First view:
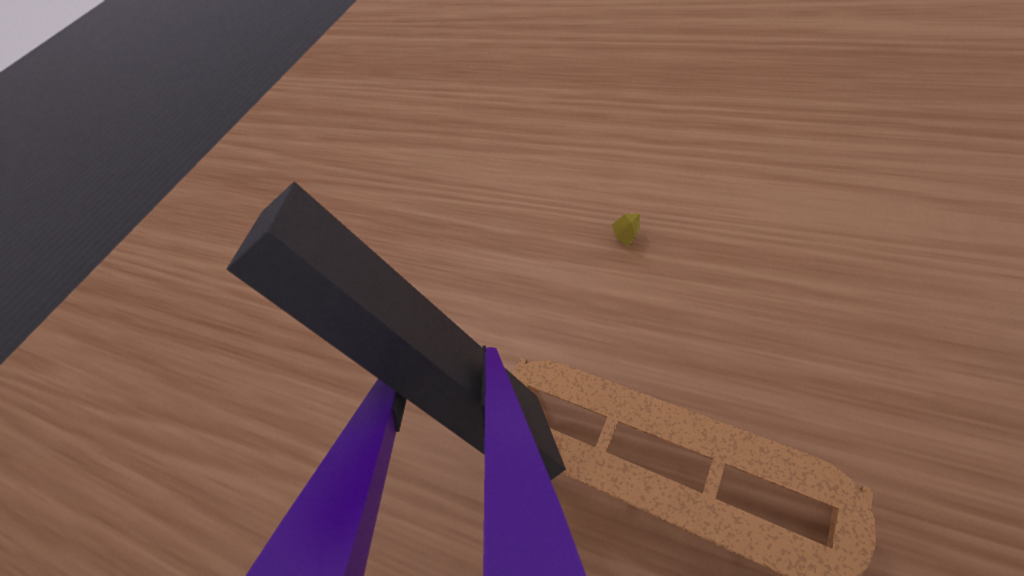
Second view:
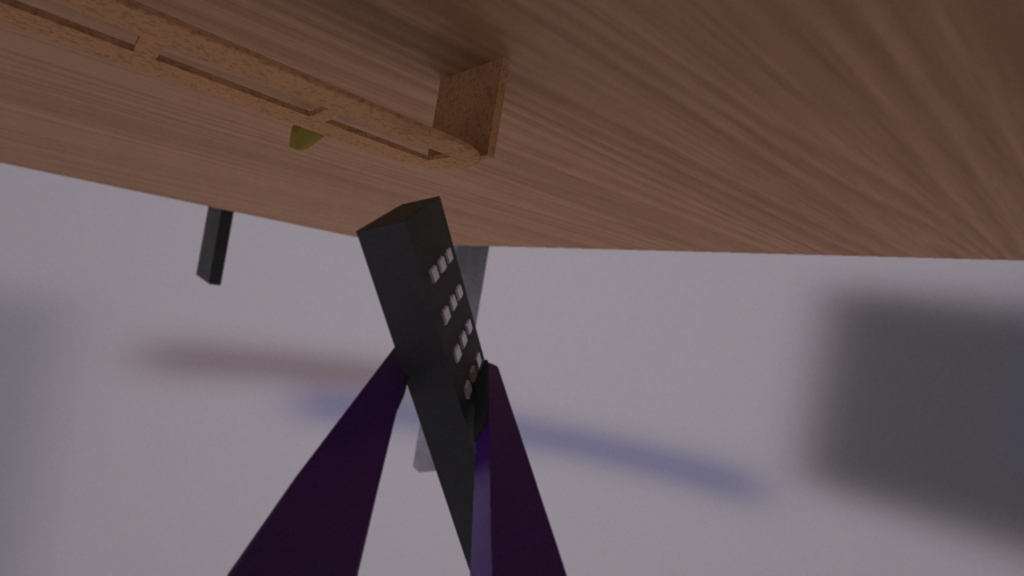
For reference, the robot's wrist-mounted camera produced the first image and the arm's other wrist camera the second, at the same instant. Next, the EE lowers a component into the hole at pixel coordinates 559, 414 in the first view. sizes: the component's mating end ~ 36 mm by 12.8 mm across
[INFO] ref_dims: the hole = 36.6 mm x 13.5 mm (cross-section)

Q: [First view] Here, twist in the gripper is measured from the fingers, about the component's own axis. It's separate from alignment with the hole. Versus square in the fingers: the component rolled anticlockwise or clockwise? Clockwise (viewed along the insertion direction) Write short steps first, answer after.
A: Across its tip, its midline runs from (523, 450) to (550, 429)
Square in the fingers, that would run from (522, 447) to (551, 433)
So it's rolled about 13° anticlockwise
So: anticlockwise
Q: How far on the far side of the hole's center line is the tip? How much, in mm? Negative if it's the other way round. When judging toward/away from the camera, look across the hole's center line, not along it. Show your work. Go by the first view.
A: The first view: tip at (536, 440), hole at (559, 414)
The second view: tip at (402, 211), hole at (390, 140)
Let g be the gap along the axis, d the offset away from the first view's camera, and s the offset to the right in the first view
s ≈ -11.6 mm
In the first view it looks -6.3 mm out along the axis: 0.37 g + 0.93 d + 0.07 s = -6.3
In the second view it looks 17.9 mm out along the axis: 0.97 g + 0.24 d + 0.08 s = 17.9
Solving: g = 23.1 mm, d = -15.1 mm
So: -15.1
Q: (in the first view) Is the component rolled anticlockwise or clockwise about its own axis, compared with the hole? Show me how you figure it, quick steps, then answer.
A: Across its tip, its midline runs from (523, 450) to (550, 429)
Matched to the hole, that would run from (529, 457) to (544, 424)
So it's rolled about 40° clockwise
So: clockwise
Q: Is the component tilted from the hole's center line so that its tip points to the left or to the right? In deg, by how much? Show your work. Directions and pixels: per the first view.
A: Tip at (536, 440)
50 mm back along its center line: (442, 363)
If it were straight, that would be at (509, 381)
The difference has a component of 62.2 px to the left
At about 3.45 px/mm, that's 62.2 / 3.45 = 18.0 mm
Its tail end leans asin(18.0 / 50) = 21° that way, so its tip points to the right
So: 21° right
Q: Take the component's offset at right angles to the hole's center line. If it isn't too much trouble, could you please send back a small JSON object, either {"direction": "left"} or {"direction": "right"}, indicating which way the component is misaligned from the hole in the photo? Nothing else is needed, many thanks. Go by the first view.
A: {"direction": "left"}
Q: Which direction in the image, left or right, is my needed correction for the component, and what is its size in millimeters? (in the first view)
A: Right, 11.6 mm
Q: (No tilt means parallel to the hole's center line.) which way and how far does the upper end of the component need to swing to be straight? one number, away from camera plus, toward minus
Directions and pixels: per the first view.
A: -21°
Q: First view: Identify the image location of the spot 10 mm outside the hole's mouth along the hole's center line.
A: (556, 405)
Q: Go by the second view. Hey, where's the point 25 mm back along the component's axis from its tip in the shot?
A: (427, 294)
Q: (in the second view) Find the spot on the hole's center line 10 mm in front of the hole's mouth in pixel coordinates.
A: (385, 172)
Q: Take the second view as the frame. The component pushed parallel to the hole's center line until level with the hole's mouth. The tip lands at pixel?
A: (416, 129)
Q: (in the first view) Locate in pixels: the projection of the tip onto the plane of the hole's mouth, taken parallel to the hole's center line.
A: (545, 459)
